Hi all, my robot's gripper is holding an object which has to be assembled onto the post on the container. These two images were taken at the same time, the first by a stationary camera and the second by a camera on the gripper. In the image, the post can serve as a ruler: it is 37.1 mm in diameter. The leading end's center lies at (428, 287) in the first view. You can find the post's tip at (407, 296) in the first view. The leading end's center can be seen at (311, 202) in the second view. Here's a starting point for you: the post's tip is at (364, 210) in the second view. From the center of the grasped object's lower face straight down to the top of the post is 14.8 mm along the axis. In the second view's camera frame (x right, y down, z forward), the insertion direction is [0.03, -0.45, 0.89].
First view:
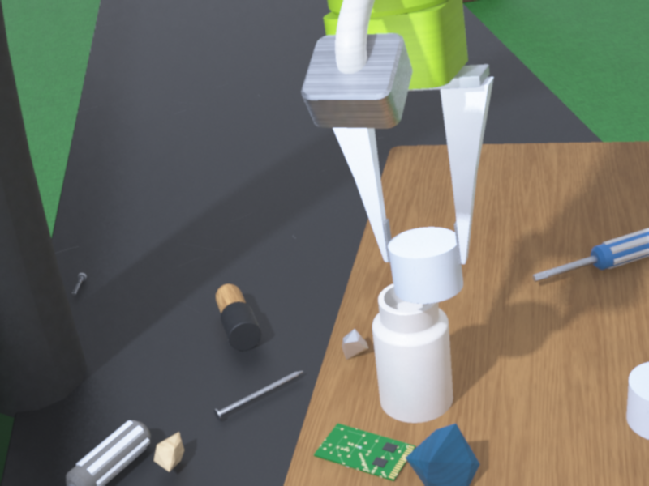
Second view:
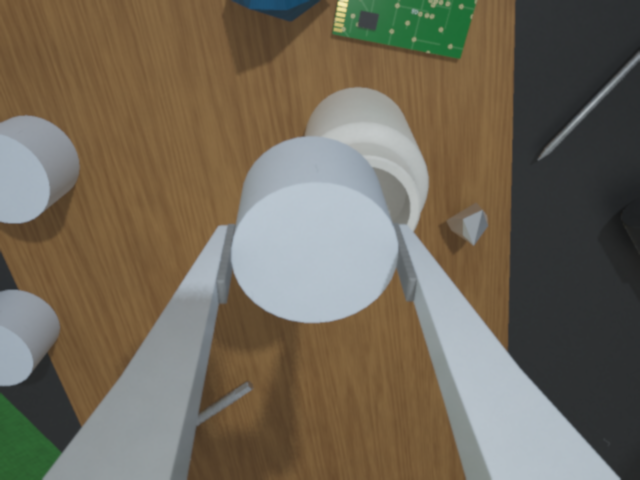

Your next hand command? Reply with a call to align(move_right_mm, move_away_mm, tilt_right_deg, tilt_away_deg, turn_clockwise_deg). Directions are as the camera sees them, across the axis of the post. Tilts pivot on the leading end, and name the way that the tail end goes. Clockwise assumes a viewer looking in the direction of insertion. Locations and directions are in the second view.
align(16.3, 9.1, -4, -5, 0)
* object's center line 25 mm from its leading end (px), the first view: (424, 249)
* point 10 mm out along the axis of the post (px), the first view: (406, 283)
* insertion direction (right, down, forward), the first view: [0.11, 0.85, 0.51]
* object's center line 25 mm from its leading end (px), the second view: (314, 247)
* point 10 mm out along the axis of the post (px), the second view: (365, 223)
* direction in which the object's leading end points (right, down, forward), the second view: [-0.04, -0.52, 0.85]
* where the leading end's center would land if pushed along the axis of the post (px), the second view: (313, 184)
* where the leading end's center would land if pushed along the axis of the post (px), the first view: (430, 307)
